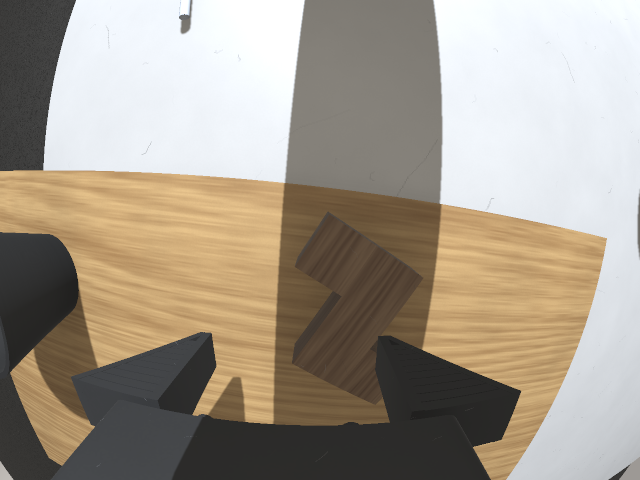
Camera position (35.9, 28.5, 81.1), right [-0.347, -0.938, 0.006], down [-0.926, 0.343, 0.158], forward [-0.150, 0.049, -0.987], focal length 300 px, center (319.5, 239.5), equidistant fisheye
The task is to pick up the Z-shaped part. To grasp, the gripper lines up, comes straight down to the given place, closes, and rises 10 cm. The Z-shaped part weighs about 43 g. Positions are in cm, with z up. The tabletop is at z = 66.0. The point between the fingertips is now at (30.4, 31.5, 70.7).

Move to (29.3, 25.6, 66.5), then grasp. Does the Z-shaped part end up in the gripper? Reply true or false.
false

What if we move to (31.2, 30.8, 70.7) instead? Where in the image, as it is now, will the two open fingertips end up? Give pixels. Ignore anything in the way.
(219, 329) and (387, 331)

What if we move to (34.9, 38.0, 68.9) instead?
(95, 283) and (202, 291)

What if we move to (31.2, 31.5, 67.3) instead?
(229, 303) and (360, 305)

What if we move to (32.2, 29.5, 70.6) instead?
(240, 296) and (413, 296)

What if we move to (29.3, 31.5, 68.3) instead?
(239, 344) and (374, 346)

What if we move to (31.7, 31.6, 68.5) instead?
(216, 305) and (358, 307)

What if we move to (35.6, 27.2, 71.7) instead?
(255, 188) and (456, 191)
